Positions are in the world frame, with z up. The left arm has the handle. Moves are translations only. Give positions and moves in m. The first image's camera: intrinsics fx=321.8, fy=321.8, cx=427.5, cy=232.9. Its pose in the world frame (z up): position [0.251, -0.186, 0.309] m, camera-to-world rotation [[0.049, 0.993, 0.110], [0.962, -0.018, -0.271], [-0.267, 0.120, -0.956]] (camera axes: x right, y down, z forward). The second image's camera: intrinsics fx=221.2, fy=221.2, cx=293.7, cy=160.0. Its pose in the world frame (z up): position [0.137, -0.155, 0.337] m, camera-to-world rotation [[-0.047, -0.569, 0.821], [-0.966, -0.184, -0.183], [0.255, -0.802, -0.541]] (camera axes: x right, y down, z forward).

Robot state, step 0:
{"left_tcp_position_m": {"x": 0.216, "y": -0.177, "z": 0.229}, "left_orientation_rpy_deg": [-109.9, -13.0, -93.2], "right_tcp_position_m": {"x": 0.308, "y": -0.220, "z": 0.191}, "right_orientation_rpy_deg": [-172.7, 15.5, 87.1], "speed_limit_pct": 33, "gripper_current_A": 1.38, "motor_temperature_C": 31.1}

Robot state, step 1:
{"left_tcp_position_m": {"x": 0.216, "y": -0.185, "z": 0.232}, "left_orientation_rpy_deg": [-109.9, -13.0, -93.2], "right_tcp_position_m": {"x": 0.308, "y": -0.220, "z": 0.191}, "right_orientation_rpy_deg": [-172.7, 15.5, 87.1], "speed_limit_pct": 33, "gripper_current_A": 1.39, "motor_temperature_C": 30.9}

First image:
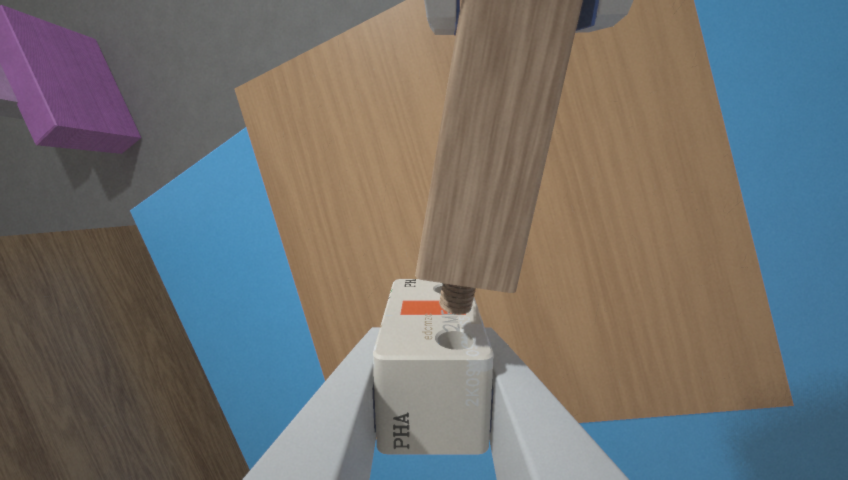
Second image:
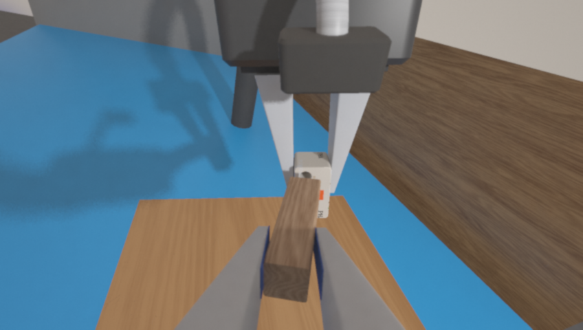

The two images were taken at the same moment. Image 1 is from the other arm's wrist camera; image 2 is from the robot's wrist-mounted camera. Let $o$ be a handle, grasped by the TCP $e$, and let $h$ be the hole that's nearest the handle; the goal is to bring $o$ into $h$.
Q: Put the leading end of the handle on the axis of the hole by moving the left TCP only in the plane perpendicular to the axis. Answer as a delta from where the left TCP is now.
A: {"x": 0.000, "y": 0.001, "z": 0.002}
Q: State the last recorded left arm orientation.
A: [-109.9, -13.0, -93.2]
